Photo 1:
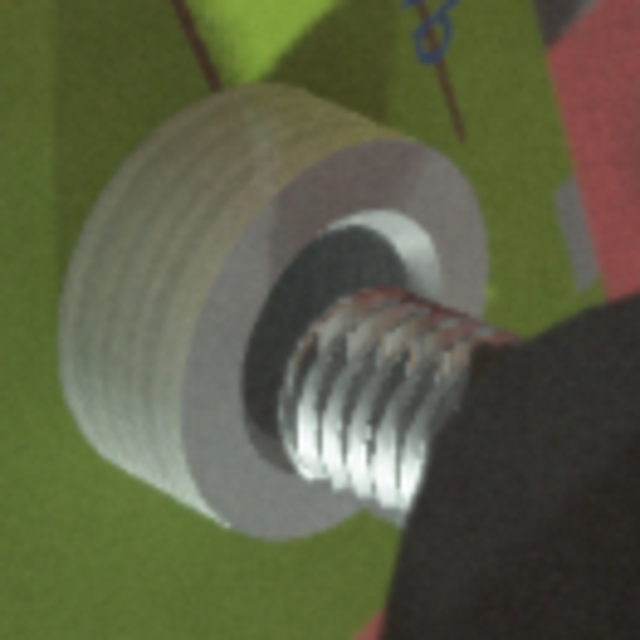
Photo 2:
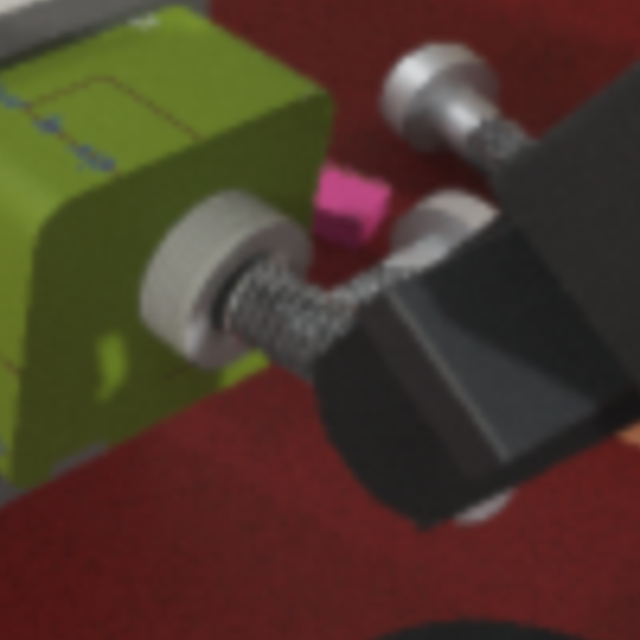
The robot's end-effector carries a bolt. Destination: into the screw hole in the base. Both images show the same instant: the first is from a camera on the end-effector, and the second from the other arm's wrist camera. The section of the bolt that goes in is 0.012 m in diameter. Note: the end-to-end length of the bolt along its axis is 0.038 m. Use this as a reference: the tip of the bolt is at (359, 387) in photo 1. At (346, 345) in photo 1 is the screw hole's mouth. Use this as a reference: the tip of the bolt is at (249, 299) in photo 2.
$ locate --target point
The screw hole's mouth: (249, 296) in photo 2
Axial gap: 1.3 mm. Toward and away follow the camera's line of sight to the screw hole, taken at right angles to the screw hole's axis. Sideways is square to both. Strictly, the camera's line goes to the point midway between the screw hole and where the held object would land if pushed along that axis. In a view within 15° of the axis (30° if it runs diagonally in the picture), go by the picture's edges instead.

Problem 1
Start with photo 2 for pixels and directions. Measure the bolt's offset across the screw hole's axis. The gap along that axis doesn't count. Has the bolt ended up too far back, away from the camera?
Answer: No
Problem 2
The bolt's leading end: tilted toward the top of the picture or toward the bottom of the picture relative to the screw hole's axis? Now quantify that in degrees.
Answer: down, 6 degrees
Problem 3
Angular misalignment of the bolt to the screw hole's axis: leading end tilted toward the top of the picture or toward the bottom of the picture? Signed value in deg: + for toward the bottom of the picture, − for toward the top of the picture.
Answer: +6
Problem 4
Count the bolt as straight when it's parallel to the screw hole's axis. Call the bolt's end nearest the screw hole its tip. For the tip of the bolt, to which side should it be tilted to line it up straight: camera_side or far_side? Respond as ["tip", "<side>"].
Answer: ["tip", "far_side"]
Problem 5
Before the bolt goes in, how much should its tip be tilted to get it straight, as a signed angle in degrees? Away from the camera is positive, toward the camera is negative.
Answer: +5°
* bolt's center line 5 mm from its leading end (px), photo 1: (425, 416)
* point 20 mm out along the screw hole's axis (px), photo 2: (366, 381)
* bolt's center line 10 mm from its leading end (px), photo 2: (314, 335)
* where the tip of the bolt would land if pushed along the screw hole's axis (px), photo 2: (242, 293)
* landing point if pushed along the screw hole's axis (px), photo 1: (340, 377)
